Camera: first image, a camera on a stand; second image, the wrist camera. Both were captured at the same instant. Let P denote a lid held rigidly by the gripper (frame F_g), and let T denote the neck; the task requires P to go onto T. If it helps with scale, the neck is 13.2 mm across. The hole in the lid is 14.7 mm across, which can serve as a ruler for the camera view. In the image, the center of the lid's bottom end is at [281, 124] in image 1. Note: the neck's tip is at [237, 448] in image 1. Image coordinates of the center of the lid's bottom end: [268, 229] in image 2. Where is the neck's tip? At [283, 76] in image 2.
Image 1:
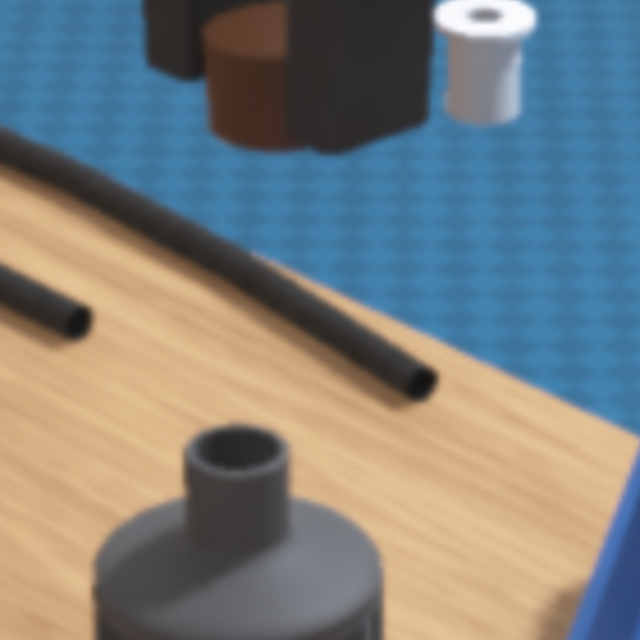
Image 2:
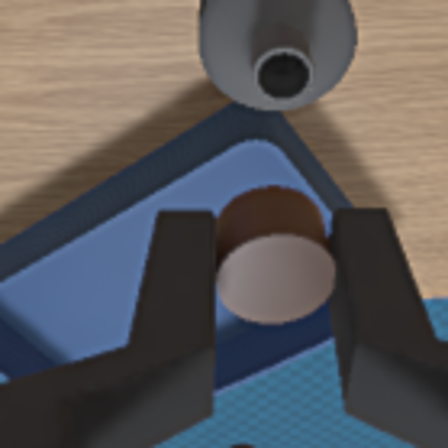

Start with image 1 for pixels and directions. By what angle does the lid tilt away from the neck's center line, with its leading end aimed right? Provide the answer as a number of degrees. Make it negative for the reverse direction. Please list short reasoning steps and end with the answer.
Leading end at [281, 124]
10 mm back along its center line: [278, 45]
If it were straight, that would be at [281, 46]
The difference has a component of 2.9 px left
At about 8.58 px/mm, that's 2.9 / 8.58 = 0.3 mm
Its rear end leans asin(0.3 / 10) = 2° that way, so its leading end points right
=> +2

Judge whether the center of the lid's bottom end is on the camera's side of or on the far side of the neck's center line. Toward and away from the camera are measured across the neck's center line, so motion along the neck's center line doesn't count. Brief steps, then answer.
Image 1: leading end at [281, 124], neck at [237, 448]
Image 2: leading end at [268, 229], neck at [283, 76]
Let g be the gap along the axis, d the offset away from image 1's camera, and s the offset to the right in image 1
s ≈ 5.5 mm
In image 1 it looks 38.1 mm out along the axis: 0.87 g + 0.5 d = 38.1
In image 2 it looks -5.7 mm across the axis (right is positive): 0.66 d - 0.75 s = -5.7
Solving: g = 45.2 mm, d = -2.4 mm
=> Camera's side

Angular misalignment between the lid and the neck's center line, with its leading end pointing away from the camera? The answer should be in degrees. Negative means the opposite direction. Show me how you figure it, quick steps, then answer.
If it were straight, the lid would be seen about 65° from end-on
It's seen about 67° from end-on
Its rear end leans 67 - 65 = 2° away from the camera, so its leading end points towards the camera
=> -2

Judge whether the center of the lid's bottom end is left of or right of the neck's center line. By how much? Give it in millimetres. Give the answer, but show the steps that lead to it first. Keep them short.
Leading end at [281, 124], neck at [237, 448]
Gap along the axis ≈ 45.2 mm
Pushed straight on, it lands at [282, 457]
Its miss has a component of 44.9 px right
Scale that way ≈ 8.15 px/mm
Offset = 44.9 / 8.15 = 5.5 mm
=> Right, 5.5 mm
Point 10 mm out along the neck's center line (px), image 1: [236, 377]
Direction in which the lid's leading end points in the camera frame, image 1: [0.01, 0.91, 0.41]
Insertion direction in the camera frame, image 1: [-0.03, 0.90, 0.44]
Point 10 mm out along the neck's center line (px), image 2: [287, 100]
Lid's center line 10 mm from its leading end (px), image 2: [275, 272]
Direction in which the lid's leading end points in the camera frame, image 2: [-0.05, -0.47, 0.88]
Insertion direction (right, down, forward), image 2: [0.00, -0.48, 0.88]
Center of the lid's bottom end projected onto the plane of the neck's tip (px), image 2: [257, 88]

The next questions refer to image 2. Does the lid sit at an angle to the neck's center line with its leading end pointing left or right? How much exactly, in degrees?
Left, 3°
